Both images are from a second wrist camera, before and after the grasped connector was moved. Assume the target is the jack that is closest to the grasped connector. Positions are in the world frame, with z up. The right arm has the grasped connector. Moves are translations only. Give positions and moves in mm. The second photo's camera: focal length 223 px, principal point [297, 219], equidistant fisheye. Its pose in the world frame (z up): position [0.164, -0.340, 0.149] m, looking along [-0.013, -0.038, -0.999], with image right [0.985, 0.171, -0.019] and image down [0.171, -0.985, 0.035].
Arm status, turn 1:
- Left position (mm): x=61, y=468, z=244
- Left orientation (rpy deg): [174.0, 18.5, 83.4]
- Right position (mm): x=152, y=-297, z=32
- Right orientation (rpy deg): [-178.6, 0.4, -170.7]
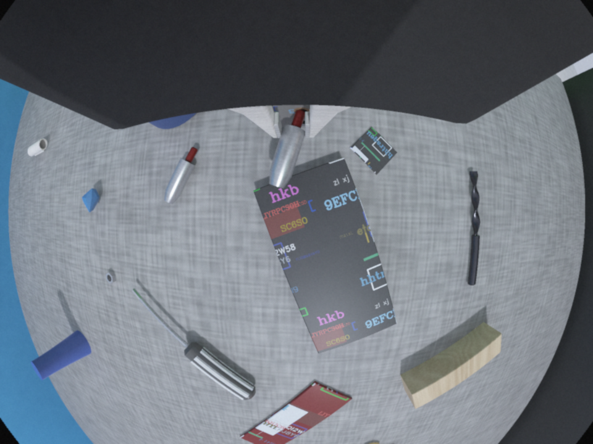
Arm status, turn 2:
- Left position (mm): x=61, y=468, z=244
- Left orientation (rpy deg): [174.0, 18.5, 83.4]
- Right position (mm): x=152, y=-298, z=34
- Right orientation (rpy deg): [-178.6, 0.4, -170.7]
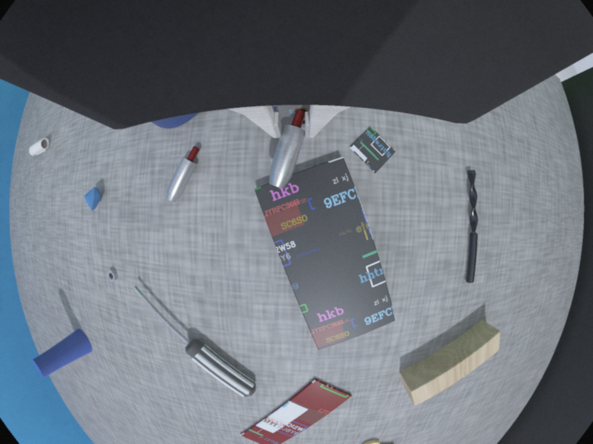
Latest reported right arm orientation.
[-178.6, 0.4, -170.7]
